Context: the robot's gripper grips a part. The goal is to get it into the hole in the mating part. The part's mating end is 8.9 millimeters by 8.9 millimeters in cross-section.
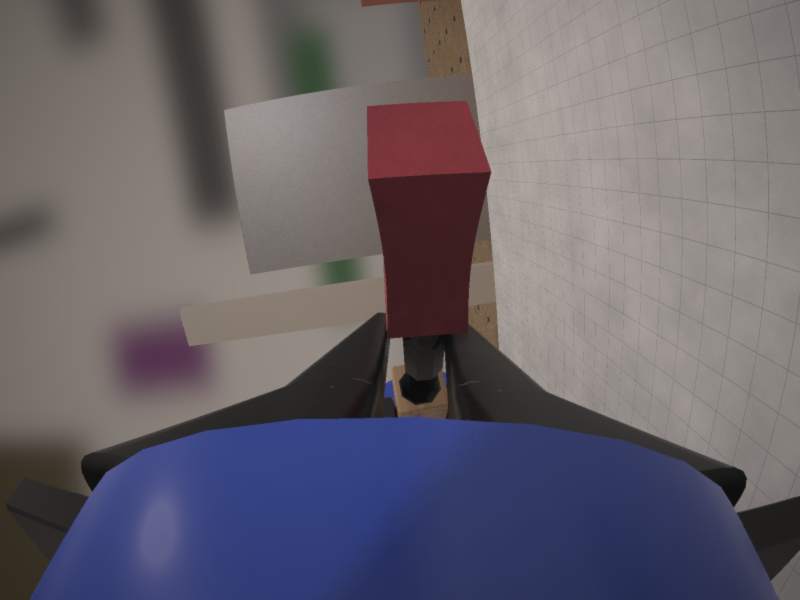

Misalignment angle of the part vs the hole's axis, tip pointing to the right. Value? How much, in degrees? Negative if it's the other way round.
1
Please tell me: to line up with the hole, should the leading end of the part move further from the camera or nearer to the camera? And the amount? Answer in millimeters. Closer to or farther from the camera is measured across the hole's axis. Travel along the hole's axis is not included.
1.3 mm nearer
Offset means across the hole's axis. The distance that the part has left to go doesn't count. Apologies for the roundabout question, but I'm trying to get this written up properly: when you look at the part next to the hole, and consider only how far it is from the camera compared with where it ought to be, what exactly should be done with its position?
Move it closer to the camera
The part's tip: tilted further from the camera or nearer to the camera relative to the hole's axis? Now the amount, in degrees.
5° nearer
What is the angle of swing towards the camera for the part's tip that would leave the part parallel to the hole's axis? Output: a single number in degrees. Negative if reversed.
-5
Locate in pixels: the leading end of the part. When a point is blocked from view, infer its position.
(423, 367)
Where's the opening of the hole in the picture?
(419, 385)
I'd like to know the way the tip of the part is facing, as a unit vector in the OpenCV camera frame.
[0.04, 0.58, 0.81]
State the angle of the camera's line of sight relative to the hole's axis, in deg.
19
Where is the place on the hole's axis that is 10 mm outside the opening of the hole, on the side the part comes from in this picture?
(420, 371)
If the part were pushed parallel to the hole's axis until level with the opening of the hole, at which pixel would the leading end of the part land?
(422, 380)
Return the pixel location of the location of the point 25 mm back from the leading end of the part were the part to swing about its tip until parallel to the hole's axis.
(425, 319)
